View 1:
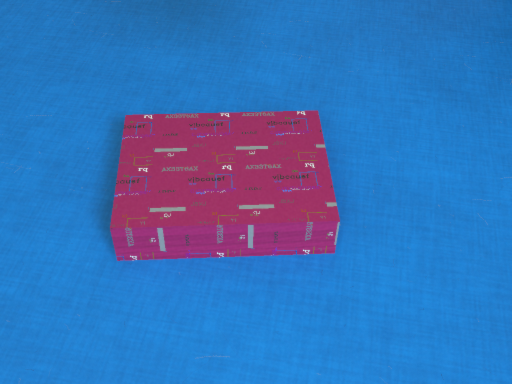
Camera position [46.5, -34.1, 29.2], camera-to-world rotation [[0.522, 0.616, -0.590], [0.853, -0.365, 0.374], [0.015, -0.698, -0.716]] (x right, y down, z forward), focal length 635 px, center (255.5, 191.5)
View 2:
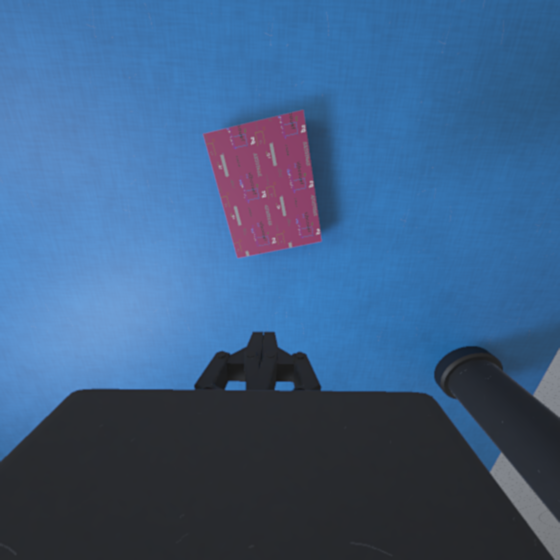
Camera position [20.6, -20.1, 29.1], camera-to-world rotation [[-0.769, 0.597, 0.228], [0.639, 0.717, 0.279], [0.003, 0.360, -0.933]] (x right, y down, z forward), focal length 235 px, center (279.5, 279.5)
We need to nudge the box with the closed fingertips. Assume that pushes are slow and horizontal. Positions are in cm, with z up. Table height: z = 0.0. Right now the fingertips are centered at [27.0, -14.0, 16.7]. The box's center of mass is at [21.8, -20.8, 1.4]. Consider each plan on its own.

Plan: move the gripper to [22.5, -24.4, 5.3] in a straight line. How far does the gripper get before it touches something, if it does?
All the way

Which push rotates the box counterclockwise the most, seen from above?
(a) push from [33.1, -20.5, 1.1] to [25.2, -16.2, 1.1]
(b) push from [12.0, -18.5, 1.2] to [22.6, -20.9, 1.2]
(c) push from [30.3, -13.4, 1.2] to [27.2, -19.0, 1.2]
(a)

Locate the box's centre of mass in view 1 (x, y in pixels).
[224, 180]
